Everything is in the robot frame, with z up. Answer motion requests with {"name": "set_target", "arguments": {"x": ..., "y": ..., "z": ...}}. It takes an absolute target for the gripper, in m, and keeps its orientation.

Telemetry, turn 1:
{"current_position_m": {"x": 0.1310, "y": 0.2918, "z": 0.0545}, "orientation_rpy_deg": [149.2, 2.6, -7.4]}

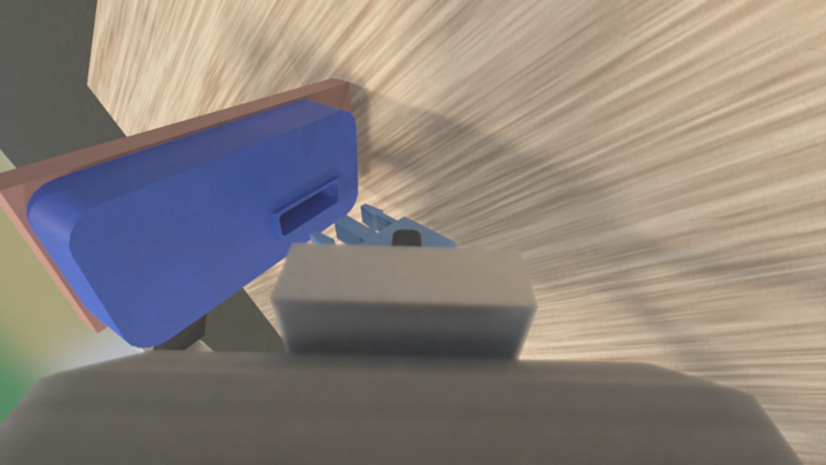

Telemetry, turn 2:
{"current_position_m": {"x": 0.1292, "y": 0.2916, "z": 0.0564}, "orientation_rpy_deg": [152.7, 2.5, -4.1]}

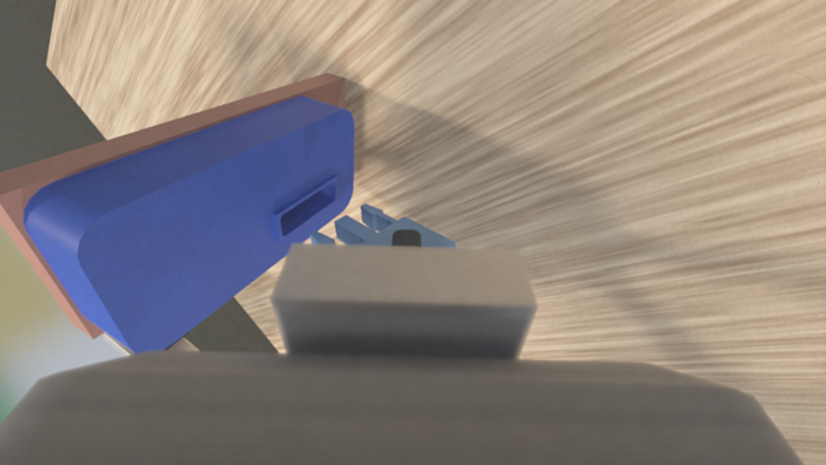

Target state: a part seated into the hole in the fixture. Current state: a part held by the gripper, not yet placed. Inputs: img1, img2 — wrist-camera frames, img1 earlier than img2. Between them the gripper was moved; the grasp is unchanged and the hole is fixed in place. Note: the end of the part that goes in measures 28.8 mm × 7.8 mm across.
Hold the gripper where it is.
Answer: {"name": "set_target", "arguments": {"x": 0.1292, "y": 0.2916, "z": 0.0564}}
